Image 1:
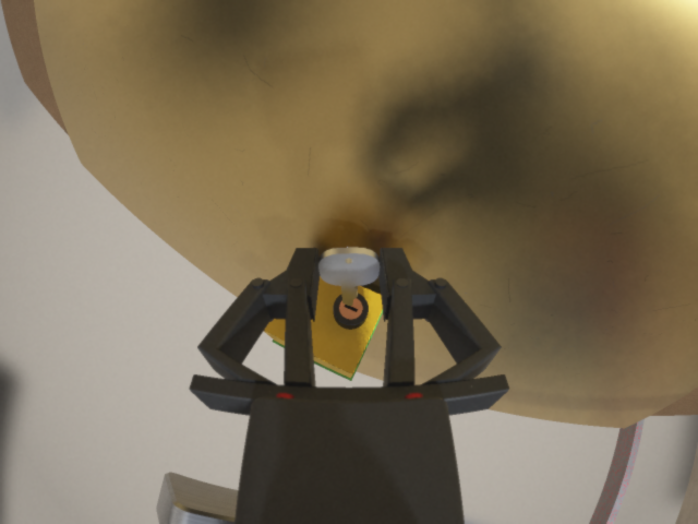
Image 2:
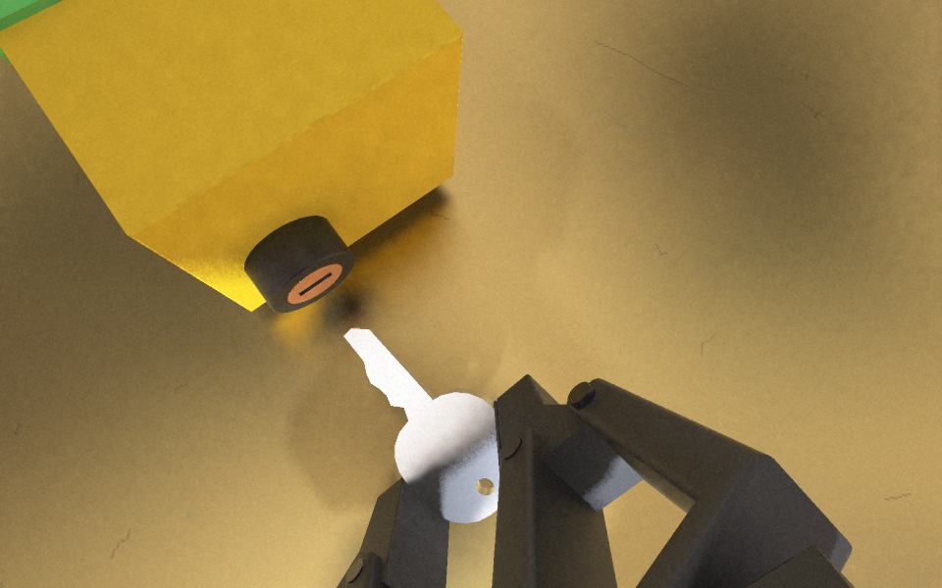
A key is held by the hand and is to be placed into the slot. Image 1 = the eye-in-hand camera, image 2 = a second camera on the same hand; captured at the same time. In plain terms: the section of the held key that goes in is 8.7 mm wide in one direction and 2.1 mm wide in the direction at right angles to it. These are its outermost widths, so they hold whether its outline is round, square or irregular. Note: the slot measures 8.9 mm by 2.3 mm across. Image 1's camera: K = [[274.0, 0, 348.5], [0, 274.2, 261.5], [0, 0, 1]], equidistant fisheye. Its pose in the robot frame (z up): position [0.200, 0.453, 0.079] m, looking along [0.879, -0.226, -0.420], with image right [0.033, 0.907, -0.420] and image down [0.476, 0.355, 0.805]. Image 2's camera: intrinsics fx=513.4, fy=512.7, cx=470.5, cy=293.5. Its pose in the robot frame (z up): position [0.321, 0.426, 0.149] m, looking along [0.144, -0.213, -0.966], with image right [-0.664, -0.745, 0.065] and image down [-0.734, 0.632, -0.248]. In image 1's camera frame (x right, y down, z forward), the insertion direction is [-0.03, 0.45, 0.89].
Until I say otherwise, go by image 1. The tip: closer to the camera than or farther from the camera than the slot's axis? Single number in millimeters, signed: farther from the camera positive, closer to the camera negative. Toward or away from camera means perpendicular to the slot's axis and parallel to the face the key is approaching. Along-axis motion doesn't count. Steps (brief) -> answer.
Image 1: tip at x=350, y=303, slot at x=350, y=308
Image 2: tip at x=349, y=331, slot at x=315, y=284
Let g be the gap along the axis, d the offset away from image 1's camera, and s the offset to the right in image 1
s ≈ -0.6 mm
In image 1 it looks 2.4 mm out along the axis: 0.3 g + 0.95 d + 0.01 s = 2.4
In image 2 it looks 13.0 mm out along the axis: 0.94 g + 0.32 d + 0.12 s = 13.0
Solving: g = 14.6 mm, d = -2.1 mm
Answer: -2.1

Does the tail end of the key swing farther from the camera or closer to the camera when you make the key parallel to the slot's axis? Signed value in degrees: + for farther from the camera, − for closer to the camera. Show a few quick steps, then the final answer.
If it were straight, the key would be seen about 18° from end-on
It's seen about 25° from end-on
Its tail end leans 25 - 18 = 7° farther from the camera, so its tip points closer to the camera
Answer: -7

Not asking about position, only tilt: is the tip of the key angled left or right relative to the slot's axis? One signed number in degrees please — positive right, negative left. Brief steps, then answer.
Tip at x=350, y=303
50 mm back along its center line: x=348, y=252
If it were straight, that would be at x=354, y=265
The difference has a component of 7.1 px left
At about 2.4 px/mm, that's 7.1 / 2.4 = 3.0 mm
Its tail end leans asin(3.0 / 50) = 3° that way, so its tip points right
Answer: 3

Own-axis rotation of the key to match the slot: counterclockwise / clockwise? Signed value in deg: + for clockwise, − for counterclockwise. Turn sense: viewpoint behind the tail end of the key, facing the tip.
25
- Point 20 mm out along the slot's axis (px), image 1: x=352, y=297
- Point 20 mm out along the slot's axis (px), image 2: x=364, y=350
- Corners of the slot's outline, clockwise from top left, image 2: x=298, y=293, x=330, y=271, x=332, y=274, x=300, y=296
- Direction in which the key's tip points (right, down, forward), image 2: [-0.68, -0.74, 0.05]
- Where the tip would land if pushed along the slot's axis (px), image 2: x=313, y=281
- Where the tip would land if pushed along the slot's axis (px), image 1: x=349, y=311

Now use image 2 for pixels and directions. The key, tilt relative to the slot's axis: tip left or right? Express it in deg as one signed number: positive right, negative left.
-6

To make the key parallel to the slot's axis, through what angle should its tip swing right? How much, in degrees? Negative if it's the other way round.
6
